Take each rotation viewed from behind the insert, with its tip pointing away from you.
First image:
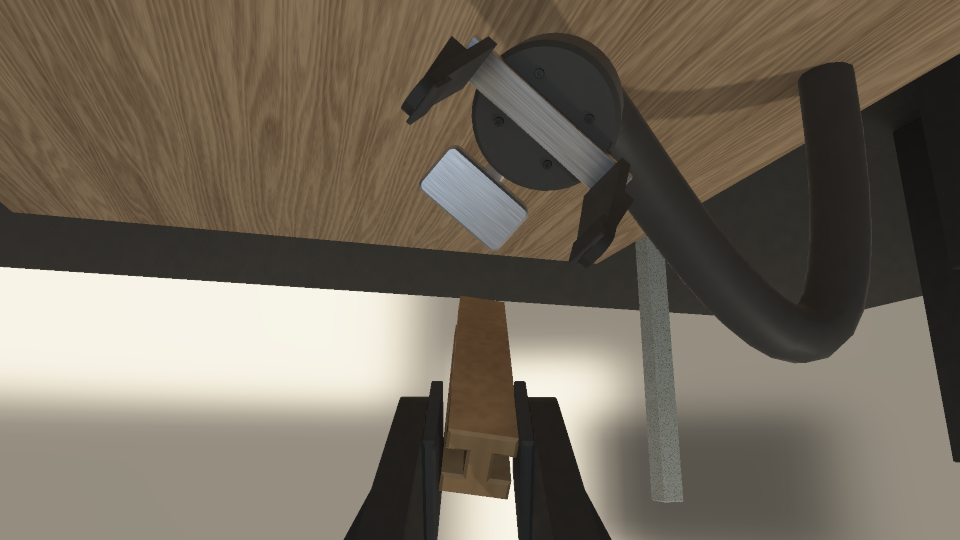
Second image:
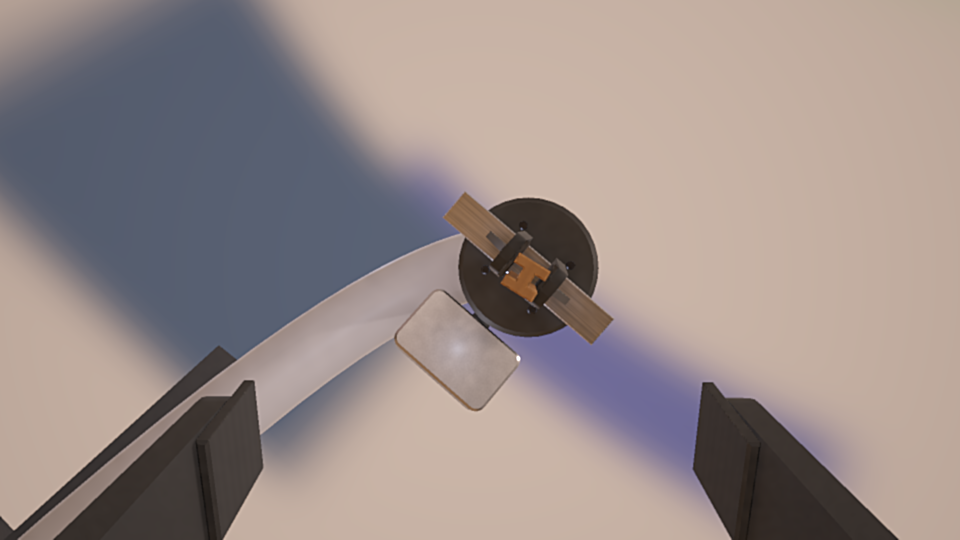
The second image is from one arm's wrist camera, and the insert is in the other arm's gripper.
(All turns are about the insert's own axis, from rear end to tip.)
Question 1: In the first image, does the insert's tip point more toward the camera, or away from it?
away

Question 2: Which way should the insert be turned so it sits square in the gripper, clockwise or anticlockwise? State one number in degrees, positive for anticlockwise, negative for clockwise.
9

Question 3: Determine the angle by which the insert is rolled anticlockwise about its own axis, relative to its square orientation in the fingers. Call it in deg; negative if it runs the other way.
-9
